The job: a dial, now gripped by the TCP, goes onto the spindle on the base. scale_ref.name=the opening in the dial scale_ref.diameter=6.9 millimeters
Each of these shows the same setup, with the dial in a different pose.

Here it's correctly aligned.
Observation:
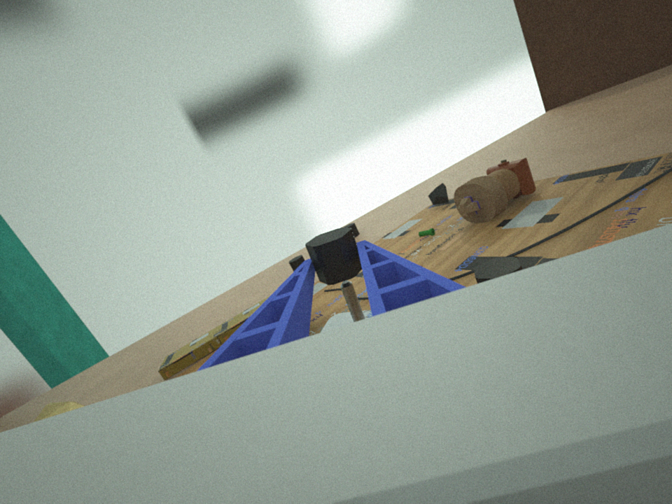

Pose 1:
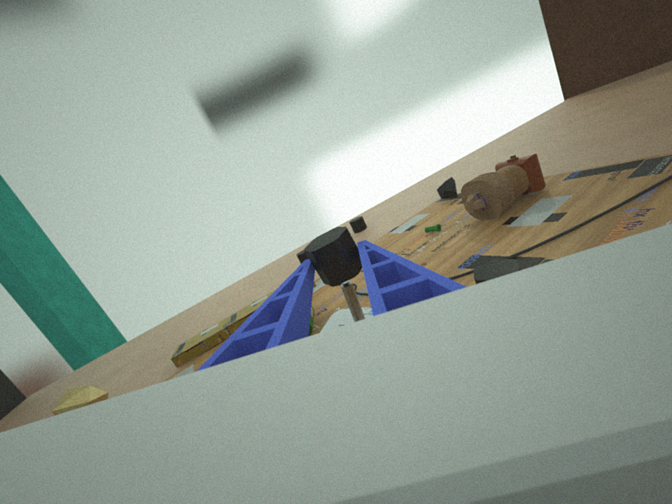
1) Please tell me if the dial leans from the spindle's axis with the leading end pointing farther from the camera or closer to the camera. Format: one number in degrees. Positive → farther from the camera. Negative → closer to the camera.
1
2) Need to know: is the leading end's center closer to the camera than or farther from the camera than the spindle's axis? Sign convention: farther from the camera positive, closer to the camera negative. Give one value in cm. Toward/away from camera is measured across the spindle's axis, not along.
-0.41
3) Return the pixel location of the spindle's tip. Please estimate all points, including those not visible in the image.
(345, 281)
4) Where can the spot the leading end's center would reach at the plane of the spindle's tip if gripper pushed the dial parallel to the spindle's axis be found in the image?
(348, 283)

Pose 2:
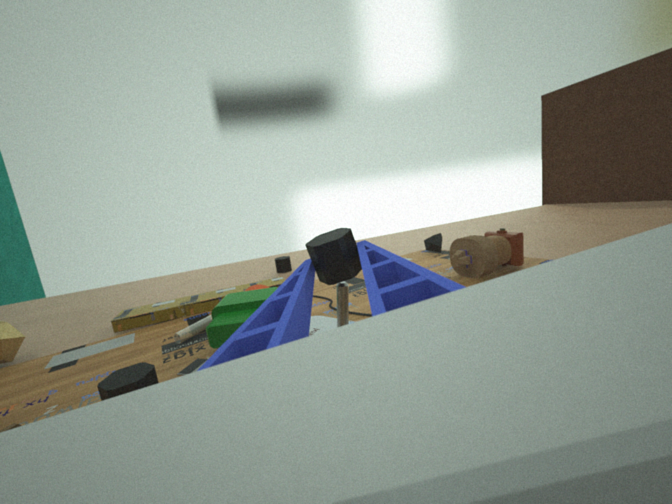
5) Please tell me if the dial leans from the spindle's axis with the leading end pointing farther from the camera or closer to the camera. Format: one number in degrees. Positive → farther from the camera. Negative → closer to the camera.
5
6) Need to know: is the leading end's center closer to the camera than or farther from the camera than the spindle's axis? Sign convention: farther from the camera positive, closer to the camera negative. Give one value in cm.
-0.45
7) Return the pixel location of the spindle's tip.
(342, 282)
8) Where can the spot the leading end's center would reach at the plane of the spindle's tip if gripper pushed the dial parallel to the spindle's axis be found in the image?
(342, 284)

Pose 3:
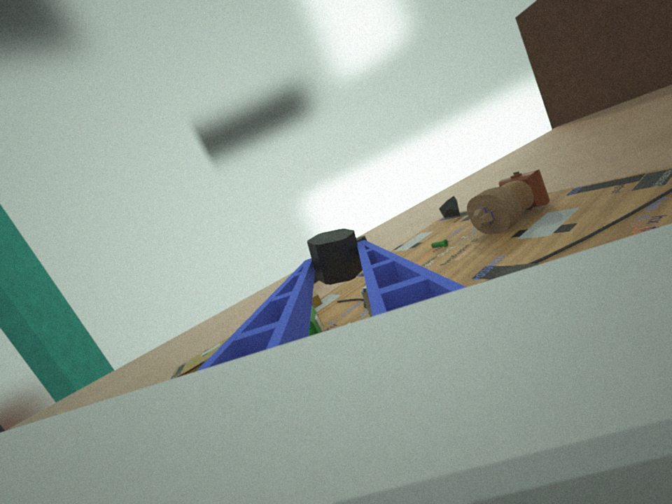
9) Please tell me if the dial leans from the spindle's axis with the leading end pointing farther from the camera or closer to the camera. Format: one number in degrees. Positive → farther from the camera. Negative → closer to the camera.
5
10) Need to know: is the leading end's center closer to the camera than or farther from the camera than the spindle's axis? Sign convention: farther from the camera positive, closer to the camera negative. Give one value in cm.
0.15
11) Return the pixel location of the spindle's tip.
(365, 286)
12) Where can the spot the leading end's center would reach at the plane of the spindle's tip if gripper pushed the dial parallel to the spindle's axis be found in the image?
(346, 292)

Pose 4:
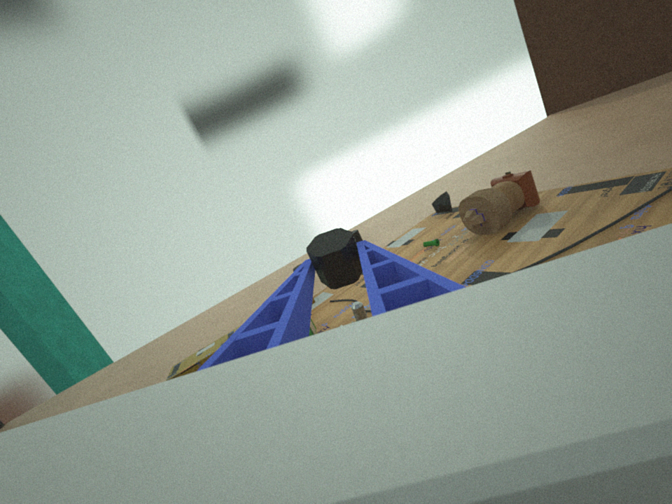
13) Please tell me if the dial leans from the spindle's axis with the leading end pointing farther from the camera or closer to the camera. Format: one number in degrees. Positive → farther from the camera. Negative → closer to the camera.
14
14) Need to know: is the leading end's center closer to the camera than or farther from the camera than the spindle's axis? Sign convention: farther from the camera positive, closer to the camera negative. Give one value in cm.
0.37
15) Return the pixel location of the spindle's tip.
(356, 303)
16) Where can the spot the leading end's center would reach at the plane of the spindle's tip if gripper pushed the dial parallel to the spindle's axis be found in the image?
(352, 301)
